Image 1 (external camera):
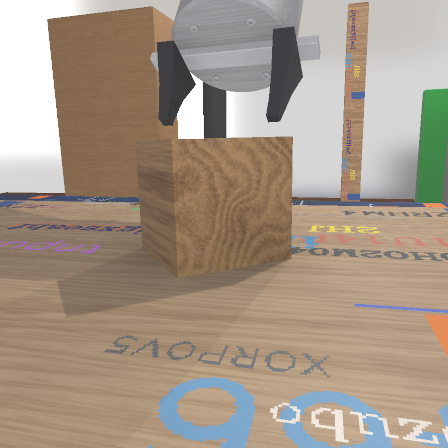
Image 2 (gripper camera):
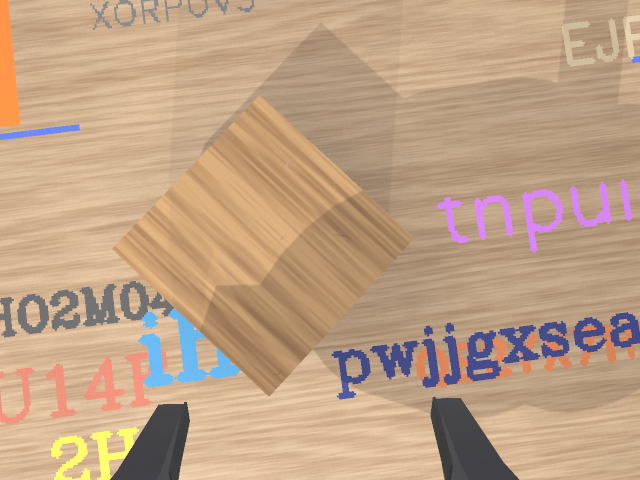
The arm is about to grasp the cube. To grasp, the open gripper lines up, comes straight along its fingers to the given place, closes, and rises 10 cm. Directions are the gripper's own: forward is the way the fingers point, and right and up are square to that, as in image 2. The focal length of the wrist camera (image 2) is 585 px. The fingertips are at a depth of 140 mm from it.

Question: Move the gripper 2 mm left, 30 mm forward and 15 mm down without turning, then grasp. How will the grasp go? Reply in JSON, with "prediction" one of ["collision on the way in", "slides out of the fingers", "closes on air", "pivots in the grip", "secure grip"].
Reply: {"prediction": "slides out of the fingers"}

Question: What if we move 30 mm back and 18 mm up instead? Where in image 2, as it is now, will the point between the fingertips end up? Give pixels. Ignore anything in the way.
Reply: (311, 467)

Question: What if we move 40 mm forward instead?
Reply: (308, 306)
